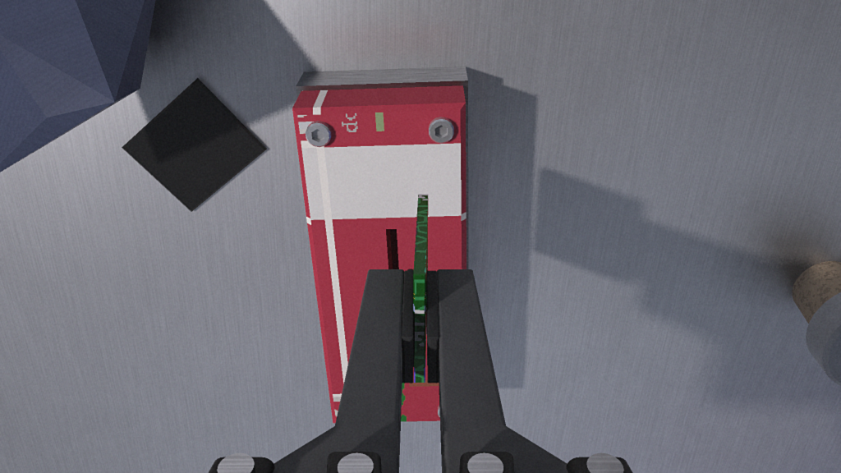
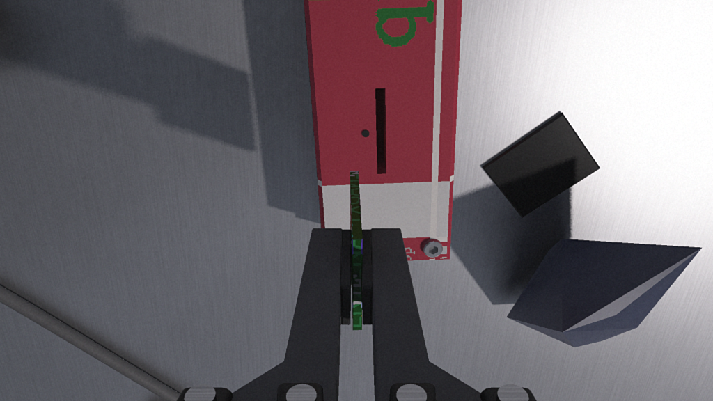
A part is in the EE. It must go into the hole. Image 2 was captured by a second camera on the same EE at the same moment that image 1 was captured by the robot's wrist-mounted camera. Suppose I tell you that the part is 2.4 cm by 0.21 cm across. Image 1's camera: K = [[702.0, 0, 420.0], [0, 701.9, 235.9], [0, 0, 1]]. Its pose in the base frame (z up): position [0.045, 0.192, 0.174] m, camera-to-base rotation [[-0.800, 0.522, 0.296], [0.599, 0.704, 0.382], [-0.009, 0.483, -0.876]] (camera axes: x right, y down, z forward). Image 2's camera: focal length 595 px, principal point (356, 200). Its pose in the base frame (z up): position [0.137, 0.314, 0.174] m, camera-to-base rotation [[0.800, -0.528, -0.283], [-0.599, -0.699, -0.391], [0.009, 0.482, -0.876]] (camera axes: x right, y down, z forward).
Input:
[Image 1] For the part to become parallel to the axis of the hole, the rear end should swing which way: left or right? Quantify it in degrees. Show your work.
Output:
Leading end at (423, 243)
30 mm back along its center line: (419, 324)
If it were straight, that would be at (422, 324)
The difference has a component of 2.4 px left
At about 5.52 px/mm, that's 2.4 / 5.52 = 0.4 mm
Its rear end leans asin(0.4 / 30) = 1° that way, so its leading end points right
Final answer: 1 deg right
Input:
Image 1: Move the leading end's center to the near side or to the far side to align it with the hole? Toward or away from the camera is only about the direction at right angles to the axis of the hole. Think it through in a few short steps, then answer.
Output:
Image 1: leading end at (423, 243), hole at (394, 272)
Image 2: leading end at (354, 211), hole at (381, 132)
Let g be the gap along the axis, d the offset away from image 1's camera, and s the offset to the right in image 1
s ≈ 6.4 mm
In image 1 it looks -6.8 mm out along the axis: 0.53 g + 0.85 d - 0.03 s = -6.8
In image 2 it looks 19.4 mm out along the axis: 0.38 g - 0.91 d - 0.16 s = 19.4
Solving: g = 14.1 mm, d = -16.6 mm
Final answer: far side
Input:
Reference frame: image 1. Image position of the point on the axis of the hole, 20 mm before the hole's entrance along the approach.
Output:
(390, 320)
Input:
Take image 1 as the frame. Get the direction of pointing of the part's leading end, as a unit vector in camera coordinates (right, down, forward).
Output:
[0.02, -0.48, 0.88]
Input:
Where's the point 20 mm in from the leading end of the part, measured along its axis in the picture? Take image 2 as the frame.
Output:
(356, 255)
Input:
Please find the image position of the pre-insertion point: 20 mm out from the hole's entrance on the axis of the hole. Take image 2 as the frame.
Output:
(384, 164)
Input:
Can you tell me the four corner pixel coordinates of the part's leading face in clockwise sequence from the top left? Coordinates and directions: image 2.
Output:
(349, 170), (358, 170), (358, 250), (350, 250)
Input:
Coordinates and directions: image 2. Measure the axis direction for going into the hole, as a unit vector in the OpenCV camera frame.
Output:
[-0.01, -0.48, 0.88]
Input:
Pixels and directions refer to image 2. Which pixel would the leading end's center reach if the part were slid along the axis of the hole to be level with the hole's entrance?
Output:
(354, 186)
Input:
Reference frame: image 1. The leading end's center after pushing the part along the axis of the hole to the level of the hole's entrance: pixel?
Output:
(423, 214)
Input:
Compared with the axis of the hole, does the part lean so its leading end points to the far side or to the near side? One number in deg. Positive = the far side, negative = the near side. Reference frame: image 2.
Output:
0
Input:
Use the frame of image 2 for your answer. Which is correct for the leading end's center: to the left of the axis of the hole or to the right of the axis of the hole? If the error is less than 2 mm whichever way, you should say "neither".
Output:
left
